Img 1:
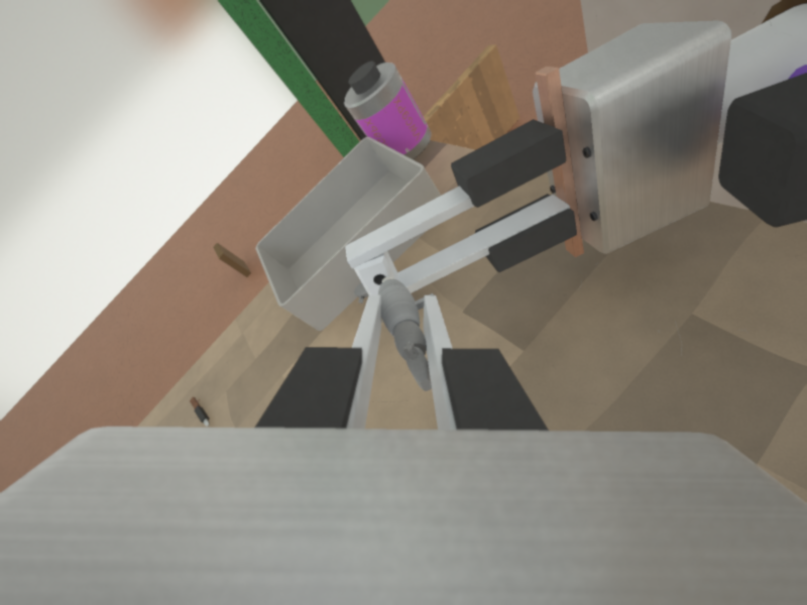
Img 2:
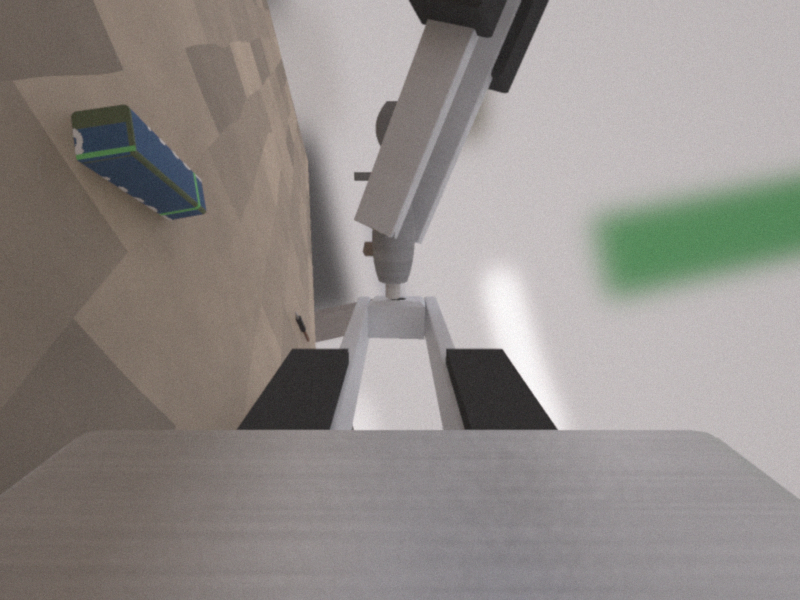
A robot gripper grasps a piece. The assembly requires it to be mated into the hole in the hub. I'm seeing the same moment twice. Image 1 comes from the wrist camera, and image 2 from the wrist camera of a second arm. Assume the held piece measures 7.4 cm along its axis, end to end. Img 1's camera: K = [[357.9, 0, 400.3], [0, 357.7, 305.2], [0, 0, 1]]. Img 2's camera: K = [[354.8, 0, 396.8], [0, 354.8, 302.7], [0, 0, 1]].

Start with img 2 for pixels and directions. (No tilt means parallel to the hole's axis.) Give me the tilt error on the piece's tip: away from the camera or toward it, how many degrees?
Away from the camera, 9°
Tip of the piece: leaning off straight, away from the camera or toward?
Away
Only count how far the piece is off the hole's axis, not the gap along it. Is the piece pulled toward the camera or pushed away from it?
pulled
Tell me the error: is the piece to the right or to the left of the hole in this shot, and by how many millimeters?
To the left, 2.3 millimeters
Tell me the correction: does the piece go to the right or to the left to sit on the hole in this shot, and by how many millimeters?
To the right, 2.3 millimeters
